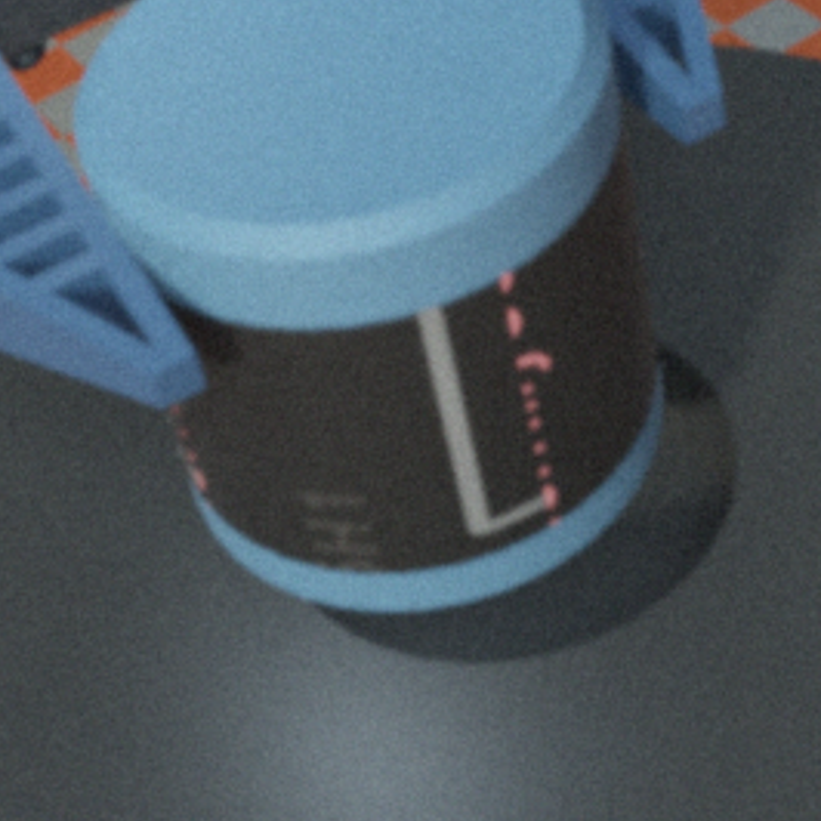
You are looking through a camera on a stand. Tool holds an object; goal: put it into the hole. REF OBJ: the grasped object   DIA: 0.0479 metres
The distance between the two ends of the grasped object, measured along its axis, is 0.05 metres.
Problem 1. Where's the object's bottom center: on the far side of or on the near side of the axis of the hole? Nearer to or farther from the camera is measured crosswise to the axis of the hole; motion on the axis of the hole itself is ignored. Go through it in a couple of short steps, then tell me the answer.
Bottom at (428, 434), hole at (504, 476)
Gap along the axis ≈ 11.6 mm
Pushed straight in, it lands at (448, 510)
Its miss has a component of 20.0 px to the near side
Scale that way ≈ 7.02 px/mm
Offset = 20.0 / 7.02 = 2.8 mm
Final answer: Near side
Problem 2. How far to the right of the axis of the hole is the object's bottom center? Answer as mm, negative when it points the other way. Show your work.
Bottom at (428, 434), hole at (504, 476)
Gap along the axis ≈ 11.6 mm
Pushed straight in, it lands at (448, 510)
Its miss has a component of 62.4 px left
Scale that way ≈ 9.59 px/mm
Offset = 62.4 / 9.59 = 6.5 mm
Final answer: -6.5
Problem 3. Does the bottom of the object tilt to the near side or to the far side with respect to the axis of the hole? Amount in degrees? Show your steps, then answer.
If it were straight, the object would be seen about 45° from end-on
It's seen about 43° from end-on
Its top leans 45 - 43 = 2° to the near side, so its bottom points to the far side
Final answer: Far side, 2°
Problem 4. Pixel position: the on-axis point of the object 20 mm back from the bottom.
(394, 293)
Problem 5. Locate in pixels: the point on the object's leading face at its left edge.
(216, 485)
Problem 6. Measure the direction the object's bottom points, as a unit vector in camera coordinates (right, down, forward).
[0.14, 0.73, 0.67]
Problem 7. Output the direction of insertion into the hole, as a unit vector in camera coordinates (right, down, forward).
[0.15, 0.74, 0.65]
